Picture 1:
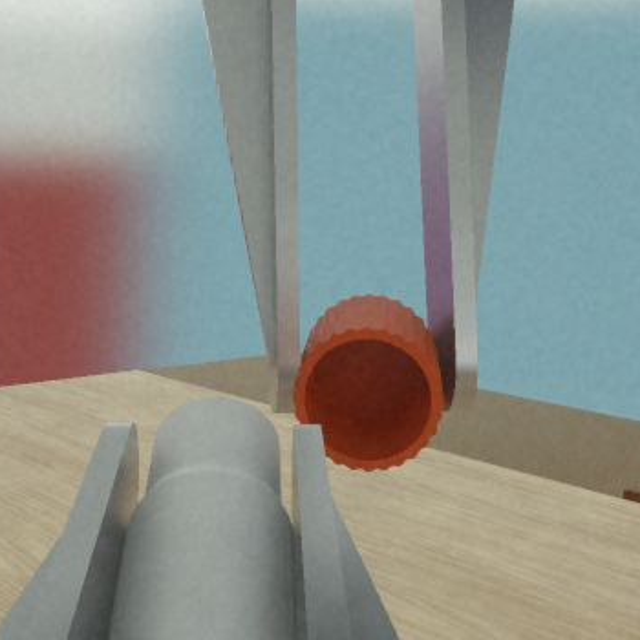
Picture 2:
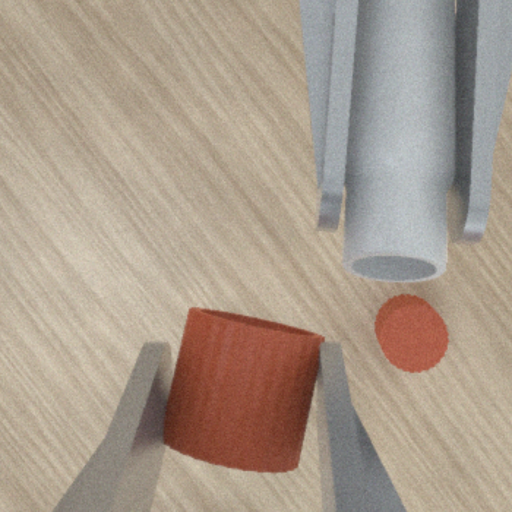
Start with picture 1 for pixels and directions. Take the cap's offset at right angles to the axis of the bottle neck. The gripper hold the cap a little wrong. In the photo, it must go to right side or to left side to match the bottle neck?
Left side
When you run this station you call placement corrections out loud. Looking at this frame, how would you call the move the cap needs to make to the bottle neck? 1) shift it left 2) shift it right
1
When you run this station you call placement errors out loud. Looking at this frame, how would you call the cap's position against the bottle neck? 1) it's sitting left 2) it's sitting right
2
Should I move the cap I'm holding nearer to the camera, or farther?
I should move it nearer.
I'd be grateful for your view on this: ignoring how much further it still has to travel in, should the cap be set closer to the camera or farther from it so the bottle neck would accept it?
closer
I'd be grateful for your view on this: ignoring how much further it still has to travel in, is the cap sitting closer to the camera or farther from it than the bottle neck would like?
farther
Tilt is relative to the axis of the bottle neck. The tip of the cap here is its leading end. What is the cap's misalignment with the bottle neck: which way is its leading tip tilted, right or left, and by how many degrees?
Left, 6 degrees
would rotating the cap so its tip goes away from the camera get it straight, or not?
yes
